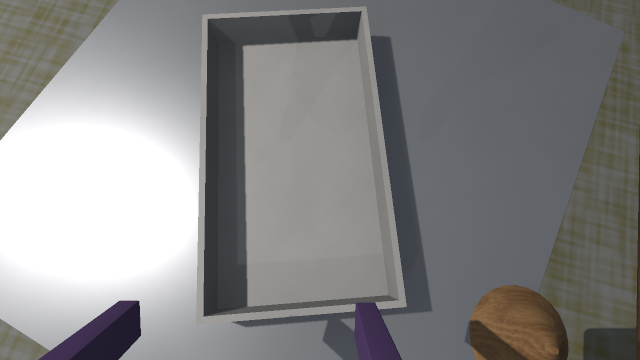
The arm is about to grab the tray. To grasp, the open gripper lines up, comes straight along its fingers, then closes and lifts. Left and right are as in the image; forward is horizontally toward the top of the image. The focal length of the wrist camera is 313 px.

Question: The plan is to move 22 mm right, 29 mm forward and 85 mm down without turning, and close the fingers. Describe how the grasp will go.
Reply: The fingers miss it, and close on air.

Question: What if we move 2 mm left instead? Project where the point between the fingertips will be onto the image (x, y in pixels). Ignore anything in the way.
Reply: [242, 319]

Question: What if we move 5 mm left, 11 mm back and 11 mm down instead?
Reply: [238, 345]

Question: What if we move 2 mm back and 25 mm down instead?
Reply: [259, 313]

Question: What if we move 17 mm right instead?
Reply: [293, 319]

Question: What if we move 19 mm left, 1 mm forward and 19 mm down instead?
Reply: [212, 309]

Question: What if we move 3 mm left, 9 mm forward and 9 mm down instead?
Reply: [245, 292]

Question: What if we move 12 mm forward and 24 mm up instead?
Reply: [233, 292]

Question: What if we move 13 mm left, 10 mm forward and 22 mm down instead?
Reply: [230, 286]
